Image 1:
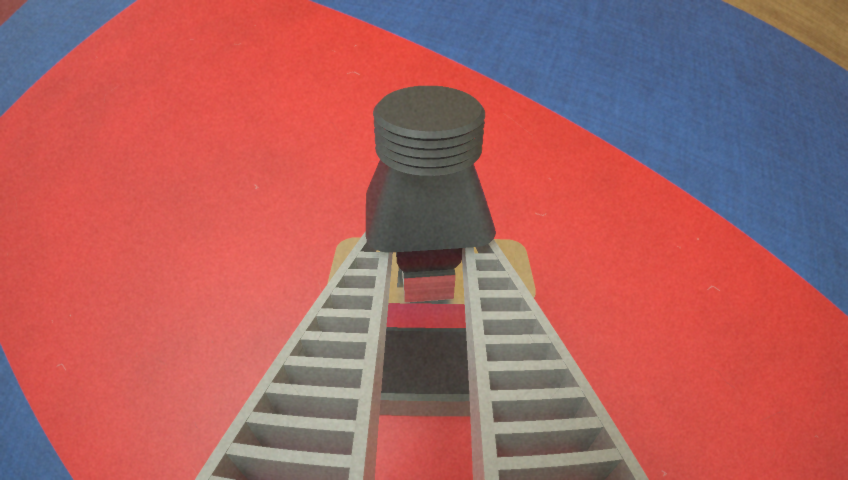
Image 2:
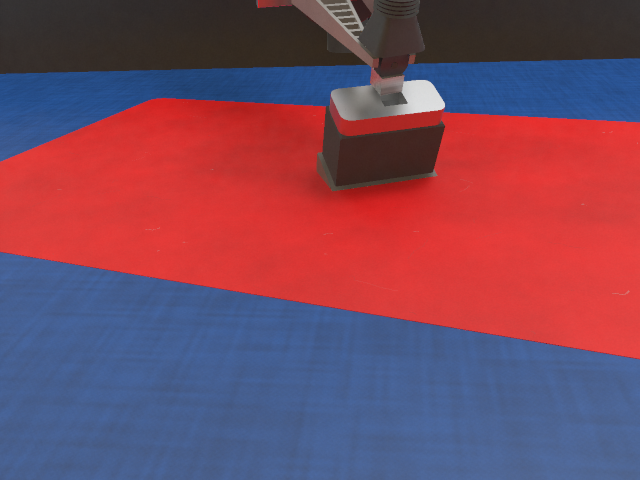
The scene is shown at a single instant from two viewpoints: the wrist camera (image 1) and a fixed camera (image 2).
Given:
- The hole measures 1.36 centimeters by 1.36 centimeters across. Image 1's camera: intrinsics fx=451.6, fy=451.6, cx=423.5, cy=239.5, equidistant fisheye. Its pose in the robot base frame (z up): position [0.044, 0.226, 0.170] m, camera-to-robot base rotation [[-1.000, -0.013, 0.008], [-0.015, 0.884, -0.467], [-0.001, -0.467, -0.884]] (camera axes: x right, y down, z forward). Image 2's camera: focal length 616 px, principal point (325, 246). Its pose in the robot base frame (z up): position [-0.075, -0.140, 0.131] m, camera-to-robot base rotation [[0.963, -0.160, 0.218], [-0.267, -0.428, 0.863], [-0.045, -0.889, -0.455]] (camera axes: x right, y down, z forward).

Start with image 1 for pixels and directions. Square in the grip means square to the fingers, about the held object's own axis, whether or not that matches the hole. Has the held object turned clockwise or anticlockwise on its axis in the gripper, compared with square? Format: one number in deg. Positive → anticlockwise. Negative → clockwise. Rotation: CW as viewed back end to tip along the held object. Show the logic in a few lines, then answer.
Across its tip, its midline runs from (404, 284) to (449, 281)
Square in the fingers, that would run from (404, 283) to (449, 283)
So it's rolled about 6° anticlockwise
Answer: 6

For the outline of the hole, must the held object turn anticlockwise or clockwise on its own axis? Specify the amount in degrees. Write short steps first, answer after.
Across its tip, its midline runs from (404, 284) to (449, 281)
Matched to the hole, that would run from (404, 283) to (449, 283)
So it's rolled about 6° anticlockwise
Answer: Clockwise, 6°

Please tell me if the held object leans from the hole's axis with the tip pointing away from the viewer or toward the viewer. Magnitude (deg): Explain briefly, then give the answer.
If it were straight, the held object would be seen about 45° from end-on
It's seen about 41° from end-on
Its back end leans 45 - 41 = 4° toward the viewer, so its tip points away from the viewer
Answer: Away, 4°

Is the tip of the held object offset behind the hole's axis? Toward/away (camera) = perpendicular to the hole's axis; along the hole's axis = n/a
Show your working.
Image 1: tip at (426, 283), hole at (421, 271)
Image 2: tip at (385, 87), hole at (392, 97)
Let g be the gap along the axis, d the offset away from image 1's camera, and s the offset to the right in image 1
s ≈ 1.5 mm
In image 1 it looks -3.4 mm out along the axis: 0.73 g + 0.68 d - 0.01 s = -3.4
In image 2 it looks 4.5 mm out along the axis: 0.82 g - 0.52 d - 0.25 s = 4.5
Solving: g = 1.7 mm, d = -6.8 mm
Answer: No
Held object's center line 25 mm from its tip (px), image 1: (427, 214)
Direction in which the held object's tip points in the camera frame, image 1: [-0.01, 0.73, 0.69]
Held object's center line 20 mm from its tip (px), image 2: (390, 53)
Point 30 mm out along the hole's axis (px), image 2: (400, 47)
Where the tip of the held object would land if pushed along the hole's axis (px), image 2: (385, 90)
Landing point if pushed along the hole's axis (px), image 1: (426, 287)

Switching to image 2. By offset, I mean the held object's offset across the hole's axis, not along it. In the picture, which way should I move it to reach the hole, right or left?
right

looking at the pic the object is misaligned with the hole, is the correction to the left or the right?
to the right

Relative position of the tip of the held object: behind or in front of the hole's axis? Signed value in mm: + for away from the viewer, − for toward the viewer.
5.5

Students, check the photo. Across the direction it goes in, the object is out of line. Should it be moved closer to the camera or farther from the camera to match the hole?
Closer

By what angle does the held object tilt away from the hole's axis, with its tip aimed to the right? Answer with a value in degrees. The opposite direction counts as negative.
2
